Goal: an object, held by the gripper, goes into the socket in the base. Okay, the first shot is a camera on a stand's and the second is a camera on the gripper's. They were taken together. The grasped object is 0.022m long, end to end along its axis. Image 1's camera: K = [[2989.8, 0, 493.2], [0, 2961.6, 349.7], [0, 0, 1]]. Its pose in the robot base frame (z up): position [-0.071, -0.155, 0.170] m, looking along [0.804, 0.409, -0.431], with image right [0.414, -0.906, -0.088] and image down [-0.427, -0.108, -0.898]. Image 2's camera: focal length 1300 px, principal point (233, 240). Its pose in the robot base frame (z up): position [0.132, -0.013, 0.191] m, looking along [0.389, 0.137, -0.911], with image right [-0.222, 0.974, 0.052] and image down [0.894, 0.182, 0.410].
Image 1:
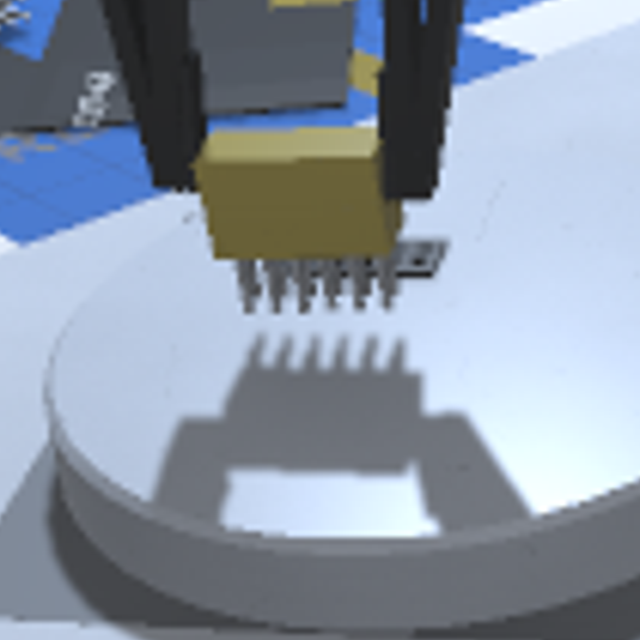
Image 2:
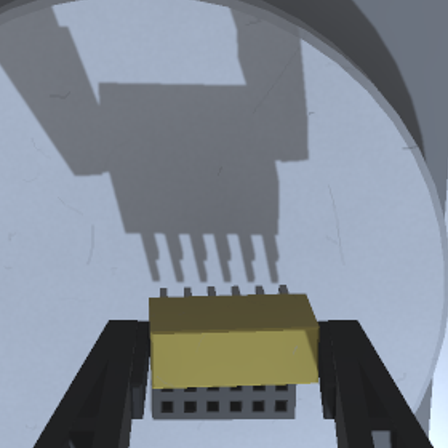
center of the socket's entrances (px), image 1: (355, 253)
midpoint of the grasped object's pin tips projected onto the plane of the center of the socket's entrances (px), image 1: (325, 321)
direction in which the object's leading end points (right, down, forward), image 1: [0.14, 0.84, 0.53]
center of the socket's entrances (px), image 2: (224, 396)

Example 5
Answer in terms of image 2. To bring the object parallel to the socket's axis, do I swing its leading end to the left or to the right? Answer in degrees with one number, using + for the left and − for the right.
-2

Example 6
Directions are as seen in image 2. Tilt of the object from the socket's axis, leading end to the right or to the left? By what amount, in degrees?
left, 2 deg
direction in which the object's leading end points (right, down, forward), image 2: [-0.08, -0.29, 0.95]
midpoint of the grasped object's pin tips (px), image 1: (322, 302)
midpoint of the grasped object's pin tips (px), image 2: (223, 300)
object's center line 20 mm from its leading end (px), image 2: (234, 351)

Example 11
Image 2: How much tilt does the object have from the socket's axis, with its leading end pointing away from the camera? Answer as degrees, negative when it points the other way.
1
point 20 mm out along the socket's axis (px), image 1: (333, 114)
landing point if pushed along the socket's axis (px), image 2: (222, 294)
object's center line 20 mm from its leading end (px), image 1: (293, 160)

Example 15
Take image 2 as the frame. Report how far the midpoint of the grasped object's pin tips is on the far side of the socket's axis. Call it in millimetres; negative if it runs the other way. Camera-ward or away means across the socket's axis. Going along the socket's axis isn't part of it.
-17

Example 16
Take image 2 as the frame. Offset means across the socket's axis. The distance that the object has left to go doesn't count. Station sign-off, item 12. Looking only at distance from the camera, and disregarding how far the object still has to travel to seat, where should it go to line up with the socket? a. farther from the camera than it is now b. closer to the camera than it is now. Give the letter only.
a

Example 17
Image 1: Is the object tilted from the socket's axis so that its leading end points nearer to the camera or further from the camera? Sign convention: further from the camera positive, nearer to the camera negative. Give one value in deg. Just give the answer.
1
